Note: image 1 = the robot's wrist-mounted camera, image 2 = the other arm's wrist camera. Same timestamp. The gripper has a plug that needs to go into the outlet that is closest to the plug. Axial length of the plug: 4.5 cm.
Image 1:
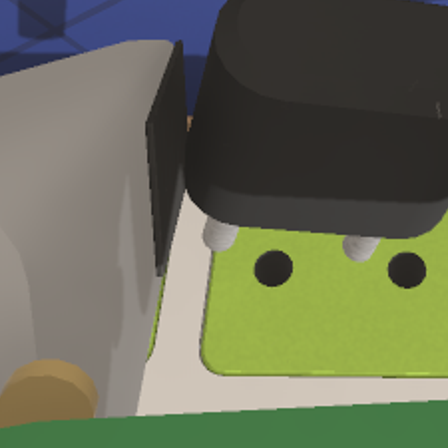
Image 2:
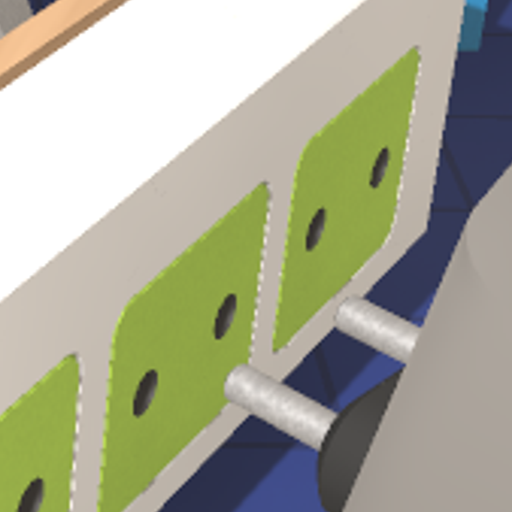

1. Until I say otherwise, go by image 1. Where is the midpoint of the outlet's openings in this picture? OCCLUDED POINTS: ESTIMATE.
(340, 269)
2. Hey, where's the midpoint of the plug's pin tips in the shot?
(288, 243)
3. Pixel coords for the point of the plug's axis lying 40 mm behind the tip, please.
(366, 68)
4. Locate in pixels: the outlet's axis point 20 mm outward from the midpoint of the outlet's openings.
(340, 194)
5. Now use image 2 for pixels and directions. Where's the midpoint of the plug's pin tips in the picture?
(290, 344)
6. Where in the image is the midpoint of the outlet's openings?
(186, 353)
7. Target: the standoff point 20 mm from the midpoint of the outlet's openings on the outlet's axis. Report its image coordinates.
(350, 413)
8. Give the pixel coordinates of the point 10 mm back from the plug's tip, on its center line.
(361, 382)
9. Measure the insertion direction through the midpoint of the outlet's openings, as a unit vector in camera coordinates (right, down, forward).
[-0.85, -0.32, 0.42]
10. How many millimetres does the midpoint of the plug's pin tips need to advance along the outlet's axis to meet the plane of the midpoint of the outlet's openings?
9 mm
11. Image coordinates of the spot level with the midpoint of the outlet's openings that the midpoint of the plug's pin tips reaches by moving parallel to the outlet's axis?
(215, 318)
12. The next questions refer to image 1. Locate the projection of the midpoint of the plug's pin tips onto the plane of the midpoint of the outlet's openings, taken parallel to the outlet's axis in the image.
(291, 275)
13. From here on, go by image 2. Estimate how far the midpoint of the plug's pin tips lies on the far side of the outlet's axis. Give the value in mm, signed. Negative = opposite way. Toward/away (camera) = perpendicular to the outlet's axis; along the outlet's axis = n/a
5
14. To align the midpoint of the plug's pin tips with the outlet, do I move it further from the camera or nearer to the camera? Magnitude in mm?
nearer, 5 mm
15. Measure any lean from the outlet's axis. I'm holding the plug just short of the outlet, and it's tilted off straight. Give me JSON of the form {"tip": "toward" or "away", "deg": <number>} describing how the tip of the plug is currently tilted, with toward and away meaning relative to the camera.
{"tip": "away", "deg": 12}
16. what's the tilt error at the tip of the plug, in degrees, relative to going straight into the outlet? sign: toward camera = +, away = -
-12°
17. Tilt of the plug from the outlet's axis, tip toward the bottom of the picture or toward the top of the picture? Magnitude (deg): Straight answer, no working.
up, 8 degrees
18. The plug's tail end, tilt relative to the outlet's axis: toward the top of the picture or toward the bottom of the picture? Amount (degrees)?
down, 8 degrees
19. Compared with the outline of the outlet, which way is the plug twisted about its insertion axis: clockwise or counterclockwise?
It's twisted counterclockwise.
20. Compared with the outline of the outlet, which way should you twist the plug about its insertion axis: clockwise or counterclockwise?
Twist it clockwise.
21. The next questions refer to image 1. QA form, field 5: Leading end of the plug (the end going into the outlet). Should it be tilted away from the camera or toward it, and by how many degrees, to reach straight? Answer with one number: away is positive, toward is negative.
-2°
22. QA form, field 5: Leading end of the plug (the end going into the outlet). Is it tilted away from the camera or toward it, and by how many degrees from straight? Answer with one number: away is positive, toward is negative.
2°
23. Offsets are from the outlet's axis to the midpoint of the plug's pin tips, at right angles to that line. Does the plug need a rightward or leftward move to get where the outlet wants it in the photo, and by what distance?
Rightward, 7 mm
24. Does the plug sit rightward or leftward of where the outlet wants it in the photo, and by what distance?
Leftward, 7 mm
